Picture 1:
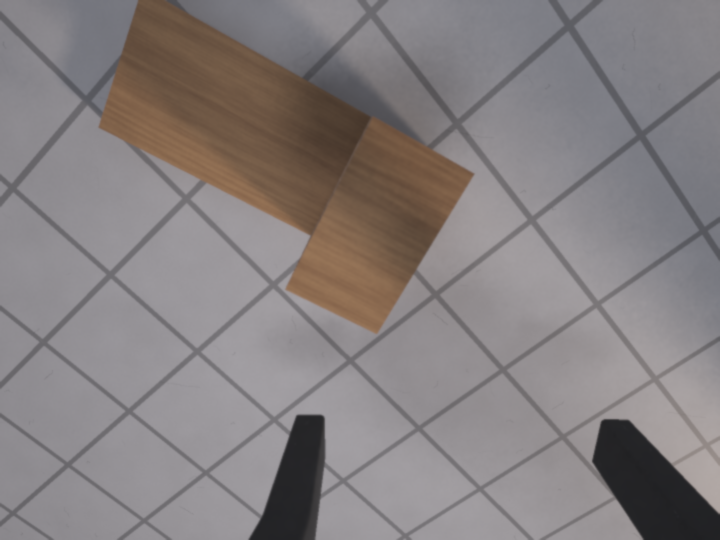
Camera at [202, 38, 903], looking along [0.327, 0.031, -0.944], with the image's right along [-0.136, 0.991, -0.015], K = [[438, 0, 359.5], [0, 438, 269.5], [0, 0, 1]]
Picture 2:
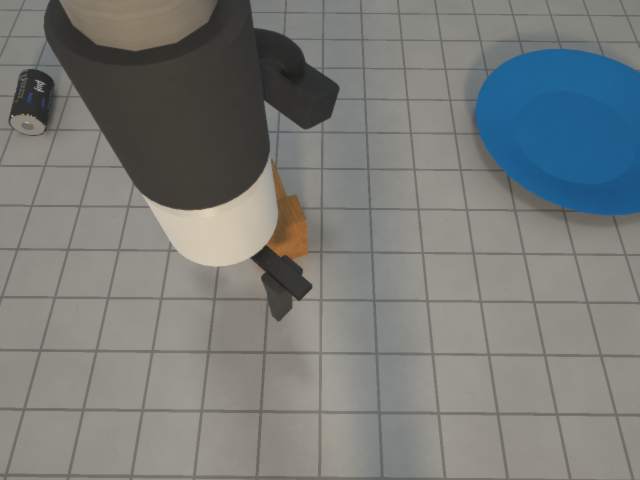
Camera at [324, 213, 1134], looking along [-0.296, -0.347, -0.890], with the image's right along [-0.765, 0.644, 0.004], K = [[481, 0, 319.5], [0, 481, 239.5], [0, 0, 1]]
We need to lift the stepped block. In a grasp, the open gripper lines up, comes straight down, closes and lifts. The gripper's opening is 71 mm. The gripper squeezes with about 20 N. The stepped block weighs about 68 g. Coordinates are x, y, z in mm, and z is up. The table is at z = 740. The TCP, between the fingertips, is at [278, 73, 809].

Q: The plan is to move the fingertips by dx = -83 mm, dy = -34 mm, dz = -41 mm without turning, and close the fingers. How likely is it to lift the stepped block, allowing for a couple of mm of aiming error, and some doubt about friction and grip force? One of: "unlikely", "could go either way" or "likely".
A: unlikely

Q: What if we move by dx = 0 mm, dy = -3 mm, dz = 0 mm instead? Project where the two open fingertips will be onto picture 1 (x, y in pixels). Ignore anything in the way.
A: [315, 436] and [586, 440]

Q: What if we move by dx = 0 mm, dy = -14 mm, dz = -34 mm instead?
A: [294, 363] and [506, 366]

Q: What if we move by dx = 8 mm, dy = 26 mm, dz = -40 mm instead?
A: [405, 389] and [606, 392]
